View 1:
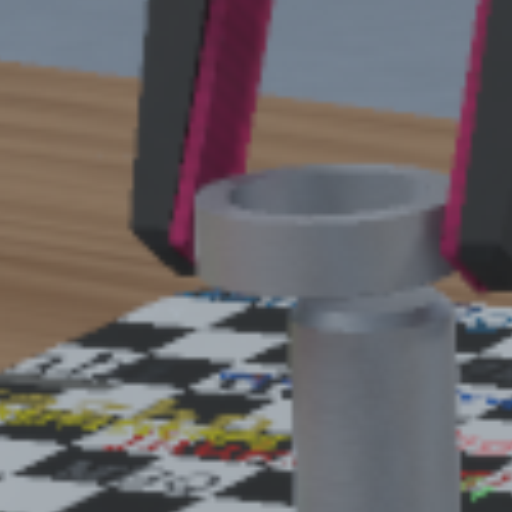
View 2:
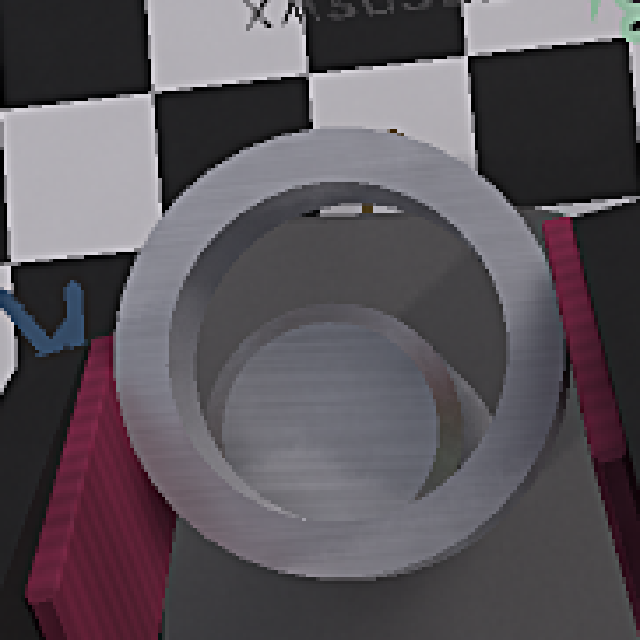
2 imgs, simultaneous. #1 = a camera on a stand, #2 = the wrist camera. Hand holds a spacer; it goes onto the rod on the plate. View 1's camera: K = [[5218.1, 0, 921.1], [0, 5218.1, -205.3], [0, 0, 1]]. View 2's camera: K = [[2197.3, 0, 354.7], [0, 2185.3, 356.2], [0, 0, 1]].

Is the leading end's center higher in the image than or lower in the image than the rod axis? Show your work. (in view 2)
Leading end at x=354, y=363, rod at x=329, y=430
Gap along the axis ≈ 4.4 mm
Pushed straight on, it lands at x=363, y=369
Its miss has a component of 60.2 px toward the top of the picture
Scale that way ≈ 13.14 px/mm
Offset = 60.2 / 13.14 = 4.6 mm
=> Higher
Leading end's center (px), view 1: x=330, y=267
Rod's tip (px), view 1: x=371, y=297
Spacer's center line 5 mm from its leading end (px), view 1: x=329, y=226
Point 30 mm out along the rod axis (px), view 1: x=362, y=51
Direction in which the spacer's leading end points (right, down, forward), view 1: [0.02, 0.99, 0.15]
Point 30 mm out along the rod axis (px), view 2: x=254, y=394
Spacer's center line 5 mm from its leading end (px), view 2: x=344, y=356
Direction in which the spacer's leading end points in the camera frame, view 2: [0.14, 0.11, 0.98]
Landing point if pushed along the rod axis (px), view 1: x=331, y=303
